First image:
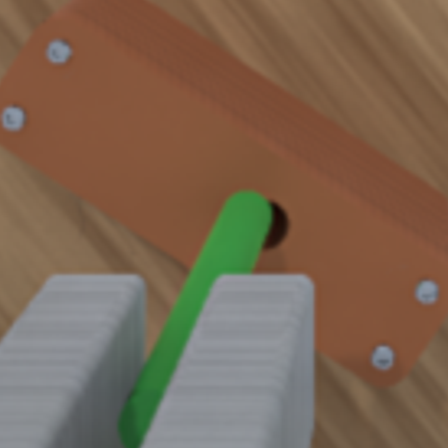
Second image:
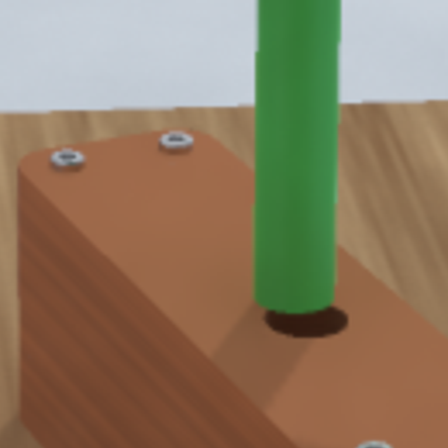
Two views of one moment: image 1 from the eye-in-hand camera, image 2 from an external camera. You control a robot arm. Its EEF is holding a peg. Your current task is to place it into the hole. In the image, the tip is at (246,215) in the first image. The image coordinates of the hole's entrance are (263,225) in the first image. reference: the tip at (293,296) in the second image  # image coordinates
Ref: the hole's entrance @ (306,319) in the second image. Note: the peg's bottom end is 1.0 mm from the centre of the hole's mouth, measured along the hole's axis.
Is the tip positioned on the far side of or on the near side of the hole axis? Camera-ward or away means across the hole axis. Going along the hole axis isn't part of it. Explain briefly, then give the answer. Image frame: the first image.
The first image: tip at (246,215), hole at (263,225)
The second image: tip at (293,296), hole at (306,319)
Let g be the gap along the axis, d the offset away from the first image's camera, and s the offset to the right in the first image
s ≈ -3.3 mm
In the first image it looks -0.8 mm out along the axis: 0.4 g + 0.92 d + 0.02 s = -0.8
In the second image it looks 2.3 mm out along the axis: 0.9 g - 0.31 d - 0.32 s = 2.3
Solving: g = 1.0 mm, d = -1.2 mm
So: near side
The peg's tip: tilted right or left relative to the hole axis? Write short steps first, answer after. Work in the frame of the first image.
Tip at (246,215)
20 mm back along its center line: (224,266)
If it were straight, that would be at (229,268)
The difference has a component of 5.1 px left
At about 6.49 px/mm, that's 5.1 / 6.49 = 0.8 mm
Its back end leans asin(0.8 / 20) = 2° that way, so its tip points right
So: right
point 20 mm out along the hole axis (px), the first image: (247,279)
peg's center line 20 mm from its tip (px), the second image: (296,117)
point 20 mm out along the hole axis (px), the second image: (313,142)
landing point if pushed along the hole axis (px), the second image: (293,305)
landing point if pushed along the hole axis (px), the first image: (247,212)
